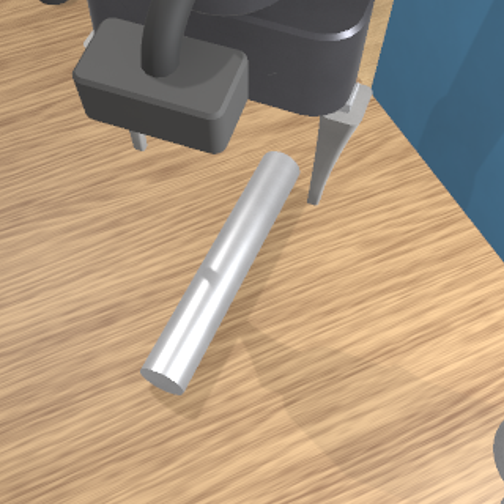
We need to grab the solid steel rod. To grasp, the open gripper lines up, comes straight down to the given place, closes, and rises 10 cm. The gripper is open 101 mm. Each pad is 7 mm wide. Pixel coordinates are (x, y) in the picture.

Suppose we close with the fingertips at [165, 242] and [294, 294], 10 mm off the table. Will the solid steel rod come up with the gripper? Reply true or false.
true
